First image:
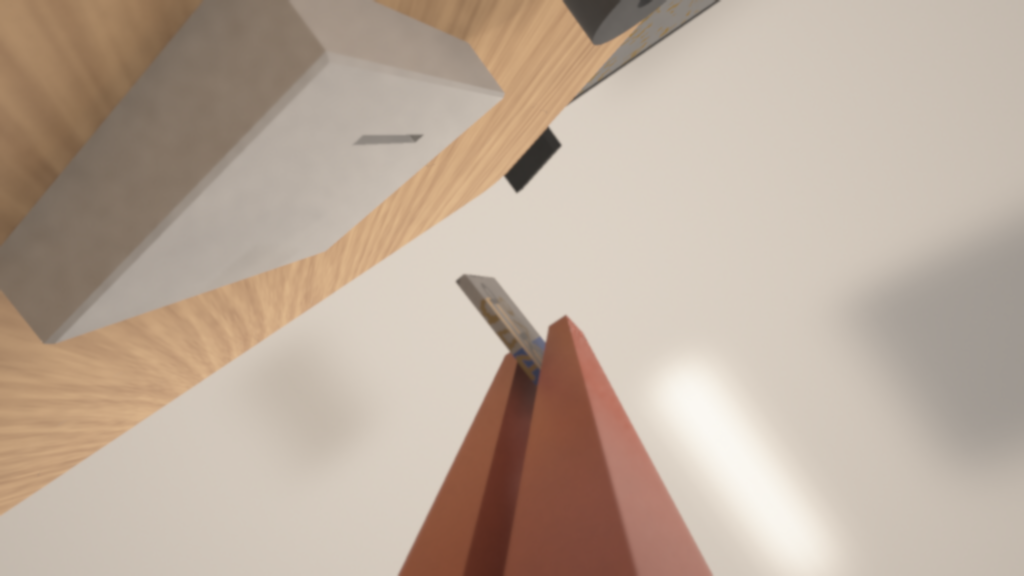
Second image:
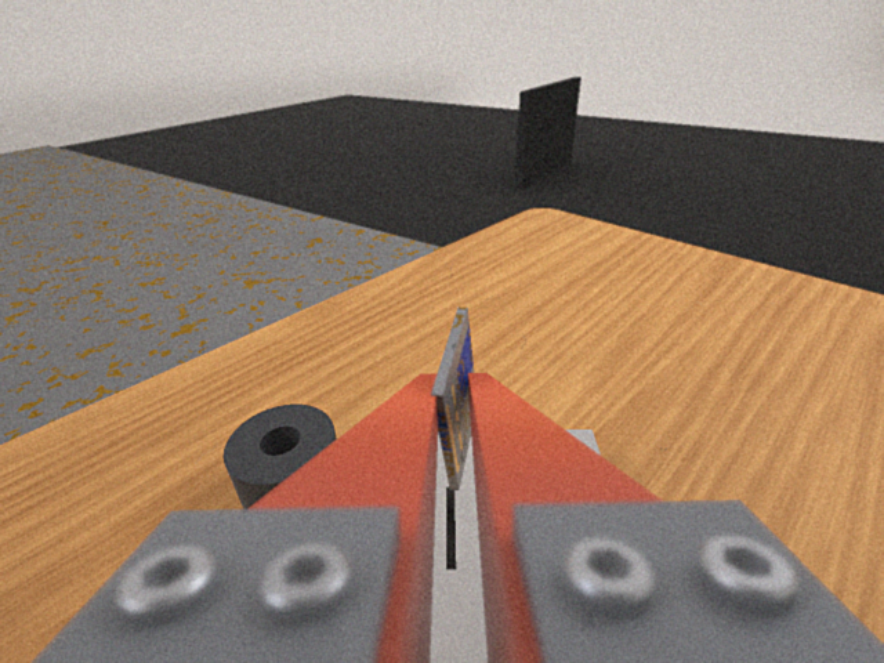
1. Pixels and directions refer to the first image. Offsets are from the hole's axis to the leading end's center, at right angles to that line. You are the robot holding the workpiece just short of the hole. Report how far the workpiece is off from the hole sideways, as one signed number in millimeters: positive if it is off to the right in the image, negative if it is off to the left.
-3 mm

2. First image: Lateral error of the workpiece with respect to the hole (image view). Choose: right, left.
Left

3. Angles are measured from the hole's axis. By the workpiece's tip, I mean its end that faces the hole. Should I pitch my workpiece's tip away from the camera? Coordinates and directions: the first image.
No.

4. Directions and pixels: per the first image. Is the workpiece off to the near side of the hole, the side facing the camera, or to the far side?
far

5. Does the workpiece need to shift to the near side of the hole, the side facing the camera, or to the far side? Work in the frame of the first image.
near

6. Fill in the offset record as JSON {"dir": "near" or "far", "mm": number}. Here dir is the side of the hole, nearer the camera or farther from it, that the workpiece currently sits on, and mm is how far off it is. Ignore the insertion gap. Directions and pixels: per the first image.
{"dir": "far", "mm": 3}
